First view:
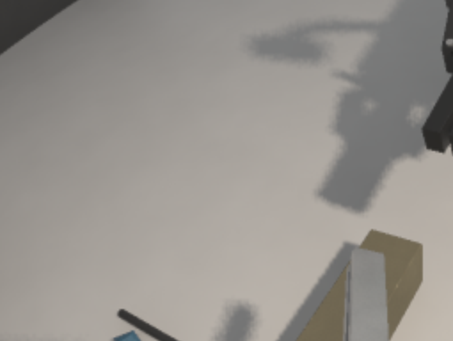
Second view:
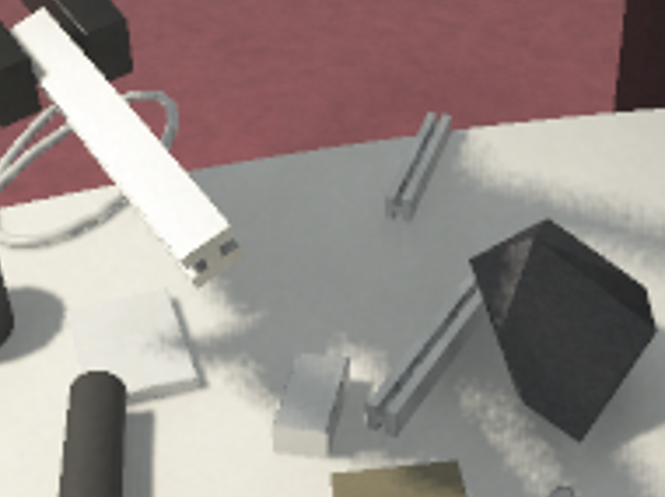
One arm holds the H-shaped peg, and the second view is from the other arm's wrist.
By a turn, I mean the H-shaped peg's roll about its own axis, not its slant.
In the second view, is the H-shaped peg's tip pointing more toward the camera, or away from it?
toward
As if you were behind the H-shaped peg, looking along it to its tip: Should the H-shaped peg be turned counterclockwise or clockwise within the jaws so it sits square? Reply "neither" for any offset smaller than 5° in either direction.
counterclockwise
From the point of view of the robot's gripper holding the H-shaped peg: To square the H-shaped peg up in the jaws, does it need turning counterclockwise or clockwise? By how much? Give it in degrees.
counterclockwise, 15°
